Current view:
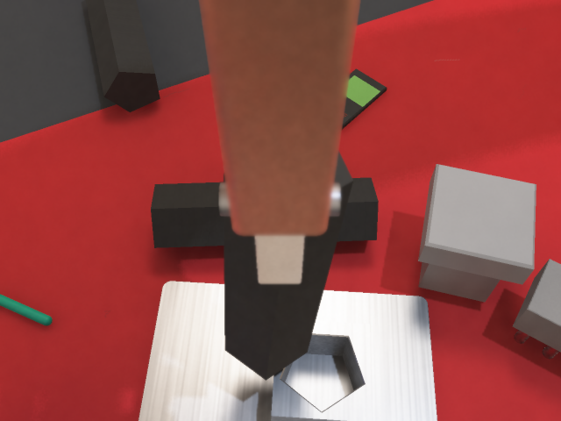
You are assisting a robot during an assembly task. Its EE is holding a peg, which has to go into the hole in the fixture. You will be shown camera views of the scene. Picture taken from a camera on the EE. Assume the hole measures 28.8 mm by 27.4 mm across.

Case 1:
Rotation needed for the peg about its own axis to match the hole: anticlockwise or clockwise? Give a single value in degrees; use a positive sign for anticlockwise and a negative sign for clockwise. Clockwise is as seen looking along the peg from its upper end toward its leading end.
-3
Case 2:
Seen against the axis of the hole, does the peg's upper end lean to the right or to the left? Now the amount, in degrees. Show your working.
Leading end at (266, 338)
30 mm back along its center line: (271, 297)
If it were straight, that would be at (266, 300)
The difference has a component of 4.6 px to the right
At about 3.32 px/mm, that's 4.6 / 3.32 = 1.4 mm
Its upper end leans asin(1.4 / 30) = 3° that way, so its leading end points to the left
Final answer: Right, 3°
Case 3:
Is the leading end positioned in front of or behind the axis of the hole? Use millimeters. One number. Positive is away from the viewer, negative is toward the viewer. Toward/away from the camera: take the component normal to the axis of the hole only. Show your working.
Leading end at (266, 338), hole at (322, 367)
Gap along the axis ≈ 10.5 mm
Pushed straight in, it lands at (266, 350)
Its miss has a component of 10.8 px away from the viewer
Scale that way ≈ 2.72 px/mm
Offset = 10.8 / 2.72 = 4.0 mm
Final answer: 4.0
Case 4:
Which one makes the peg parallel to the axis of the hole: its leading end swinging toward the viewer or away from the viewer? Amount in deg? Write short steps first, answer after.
If it were straight, the peg would be seen about 22° from end-on
It's seen about 24° from end-on
Its upper end leans 24 - 22 = 2° away from the viewer, so its leading end points toward the viewer
Final answer: Away, 2°
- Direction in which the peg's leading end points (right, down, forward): [-0.07, 0.57, 0.82]
